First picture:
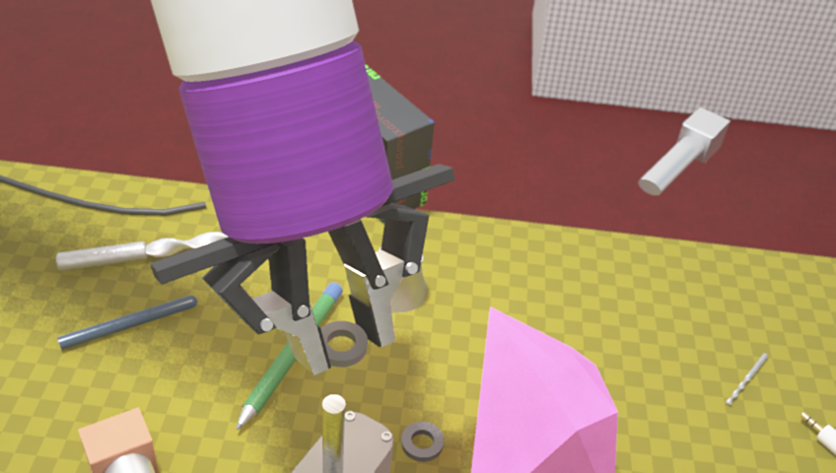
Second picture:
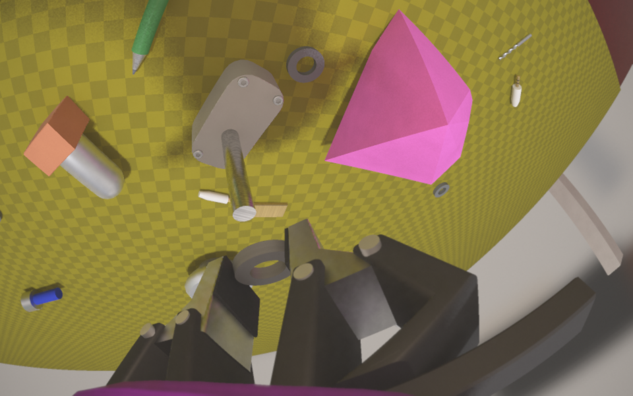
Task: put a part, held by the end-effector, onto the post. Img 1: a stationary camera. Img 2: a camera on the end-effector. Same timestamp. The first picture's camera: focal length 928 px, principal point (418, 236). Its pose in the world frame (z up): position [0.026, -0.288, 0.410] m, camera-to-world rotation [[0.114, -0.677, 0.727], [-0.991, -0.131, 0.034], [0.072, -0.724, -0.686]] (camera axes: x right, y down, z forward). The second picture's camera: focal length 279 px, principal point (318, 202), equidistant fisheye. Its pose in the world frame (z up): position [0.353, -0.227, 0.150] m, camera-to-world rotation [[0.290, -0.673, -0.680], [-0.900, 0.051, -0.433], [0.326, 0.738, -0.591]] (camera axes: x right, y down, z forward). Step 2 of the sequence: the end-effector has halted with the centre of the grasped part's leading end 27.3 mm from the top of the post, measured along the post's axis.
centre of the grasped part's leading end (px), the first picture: (341, 347)
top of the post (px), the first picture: (334, 404)
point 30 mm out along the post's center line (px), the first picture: (334, 360)
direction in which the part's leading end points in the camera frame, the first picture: [-0.07, 0.72, 0.69]
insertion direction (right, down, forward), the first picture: [-0.07, 0.72, 0.69]
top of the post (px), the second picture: (244, 213)
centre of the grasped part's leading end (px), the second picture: (264, 258)
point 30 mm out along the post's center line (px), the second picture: (259, 279)
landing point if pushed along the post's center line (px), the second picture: (249, 197)
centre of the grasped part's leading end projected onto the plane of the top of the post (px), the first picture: (340, 386)

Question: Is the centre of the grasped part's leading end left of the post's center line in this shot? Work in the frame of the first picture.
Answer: no

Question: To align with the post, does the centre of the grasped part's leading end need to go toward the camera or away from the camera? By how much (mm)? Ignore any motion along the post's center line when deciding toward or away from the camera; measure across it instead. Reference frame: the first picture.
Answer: toward, 9 mm

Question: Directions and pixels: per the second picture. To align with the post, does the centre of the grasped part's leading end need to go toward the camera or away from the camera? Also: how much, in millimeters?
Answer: away, 9 mm
